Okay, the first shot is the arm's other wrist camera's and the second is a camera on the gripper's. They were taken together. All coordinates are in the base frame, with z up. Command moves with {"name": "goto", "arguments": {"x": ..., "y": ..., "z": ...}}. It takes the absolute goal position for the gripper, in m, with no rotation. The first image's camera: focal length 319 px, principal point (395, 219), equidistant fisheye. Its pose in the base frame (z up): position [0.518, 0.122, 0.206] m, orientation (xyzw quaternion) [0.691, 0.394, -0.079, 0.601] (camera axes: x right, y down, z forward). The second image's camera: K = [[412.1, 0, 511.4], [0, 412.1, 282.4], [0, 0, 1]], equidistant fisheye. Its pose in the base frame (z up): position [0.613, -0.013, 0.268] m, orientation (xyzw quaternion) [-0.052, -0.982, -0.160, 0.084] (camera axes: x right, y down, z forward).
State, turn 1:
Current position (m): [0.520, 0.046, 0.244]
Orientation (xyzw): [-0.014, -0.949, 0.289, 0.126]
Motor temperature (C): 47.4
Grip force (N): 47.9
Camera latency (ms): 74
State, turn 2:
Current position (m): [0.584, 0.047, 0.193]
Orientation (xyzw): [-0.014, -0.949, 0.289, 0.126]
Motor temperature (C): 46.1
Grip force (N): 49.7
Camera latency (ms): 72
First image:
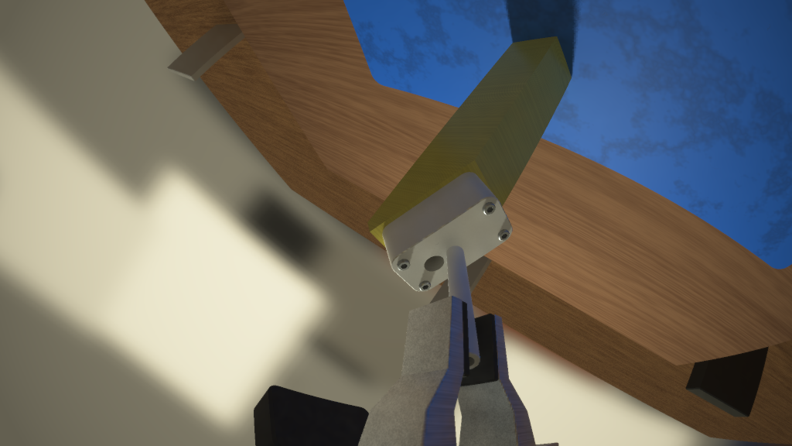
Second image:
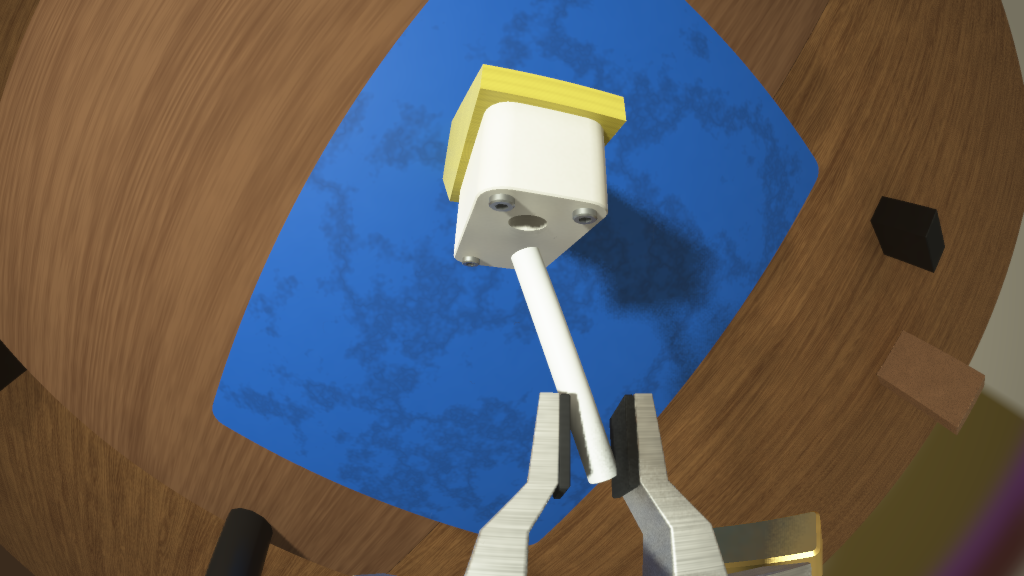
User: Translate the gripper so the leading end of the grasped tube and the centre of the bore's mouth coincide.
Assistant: {"name": "goto", "arguments": {"x": 0.584, "y": 0.038, "z": 0.200}}
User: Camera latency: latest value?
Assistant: 72 ms
